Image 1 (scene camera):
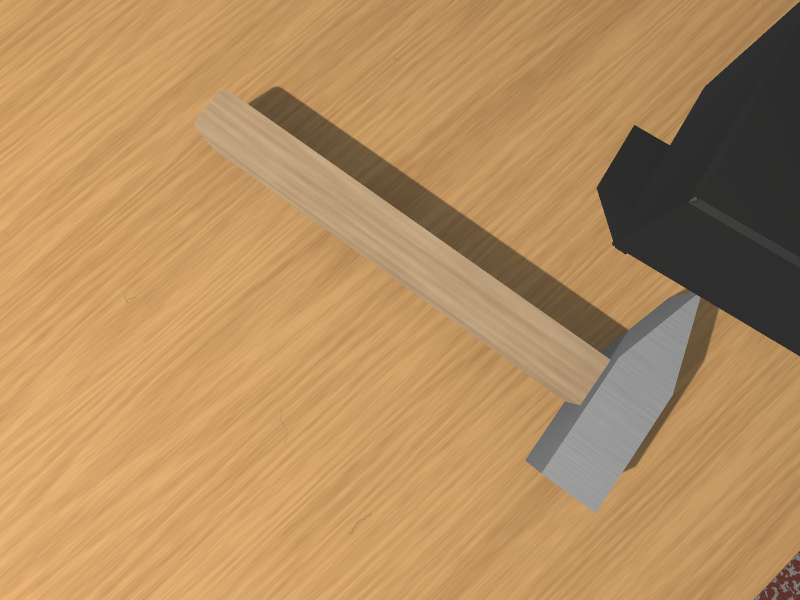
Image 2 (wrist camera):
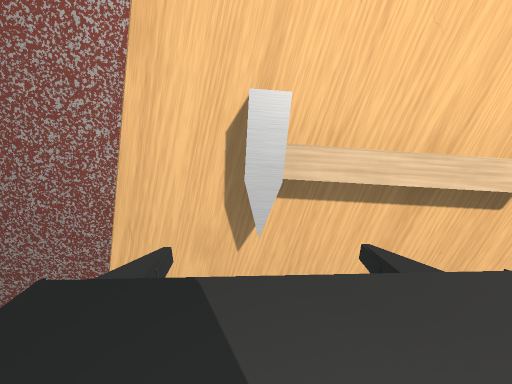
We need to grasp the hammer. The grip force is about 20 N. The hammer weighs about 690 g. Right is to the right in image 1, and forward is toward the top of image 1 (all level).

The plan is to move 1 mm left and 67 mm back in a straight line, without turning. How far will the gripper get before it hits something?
All the way
